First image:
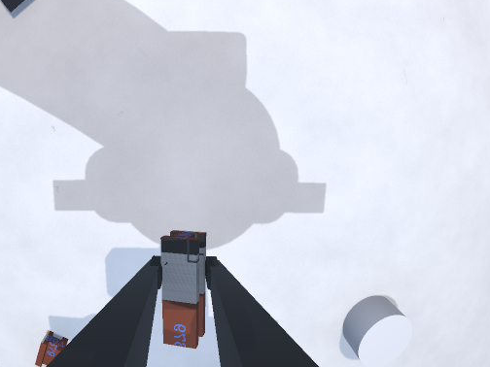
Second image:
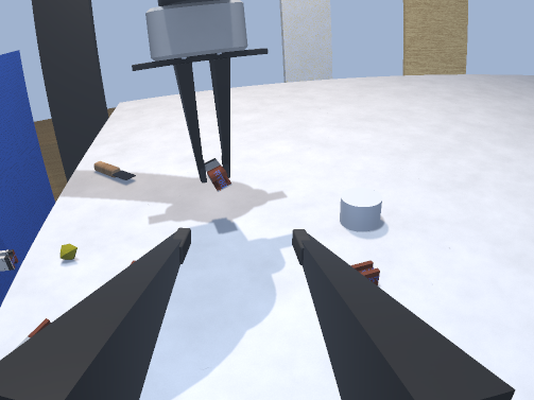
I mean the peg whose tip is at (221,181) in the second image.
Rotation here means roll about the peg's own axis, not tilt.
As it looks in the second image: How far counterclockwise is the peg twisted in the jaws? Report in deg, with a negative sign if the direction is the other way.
18
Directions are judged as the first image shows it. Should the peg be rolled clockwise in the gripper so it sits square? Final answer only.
no
